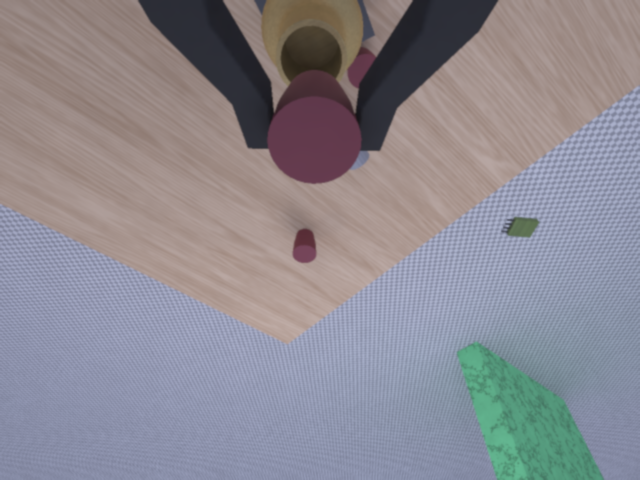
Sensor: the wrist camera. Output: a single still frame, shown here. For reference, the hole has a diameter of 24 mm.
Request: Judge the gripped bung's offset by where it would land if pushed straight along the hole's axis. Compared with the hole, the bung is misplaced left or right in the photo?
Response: Right
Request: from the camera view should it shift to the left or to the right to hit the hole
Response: to the left
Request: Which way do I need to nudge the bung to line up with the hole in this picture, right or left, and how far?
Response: Left, 1.5 mm
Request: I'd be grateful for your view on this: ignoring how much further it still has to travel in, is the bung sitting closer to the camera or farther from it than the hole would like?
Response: farther
